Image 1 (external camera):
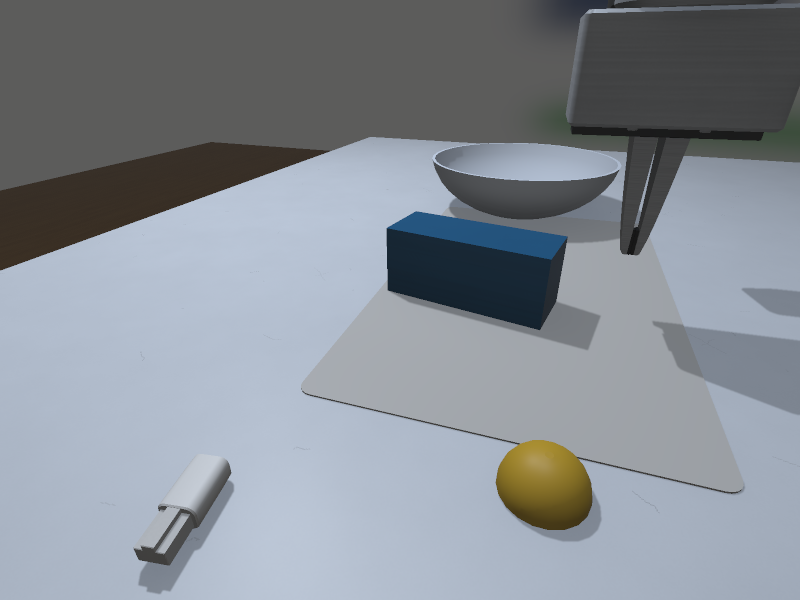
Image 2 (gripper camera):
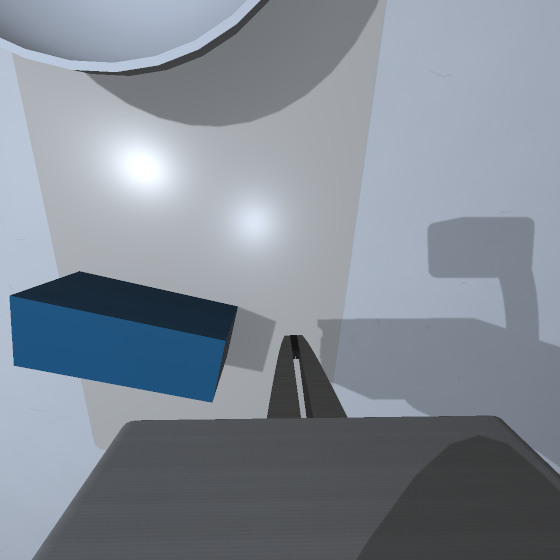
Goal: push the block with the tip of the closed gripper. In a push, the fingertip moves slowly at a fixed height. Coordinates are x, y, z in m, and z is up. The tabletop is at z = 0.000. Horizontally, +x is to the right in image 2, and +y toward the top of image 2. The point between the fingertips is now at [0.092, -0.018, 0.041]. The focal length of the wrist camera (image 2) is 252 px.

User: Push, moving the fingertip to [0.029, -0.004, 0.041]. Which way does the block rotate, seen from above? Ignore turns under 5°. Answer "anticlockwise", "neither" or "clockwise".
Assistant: neither

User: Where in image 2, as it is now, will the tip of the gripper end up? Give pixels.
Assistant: [180, 317]

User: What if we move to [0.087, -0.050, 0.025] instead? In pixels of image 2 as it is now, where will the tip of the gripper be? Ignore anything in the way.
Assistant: [282, 368]

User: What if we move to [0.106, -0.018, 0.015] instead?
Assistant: [310, 318]

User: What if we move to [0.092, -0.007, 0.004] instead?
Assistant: [290, 297]

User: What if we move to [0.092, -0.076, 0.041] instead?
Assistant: [291, 418]
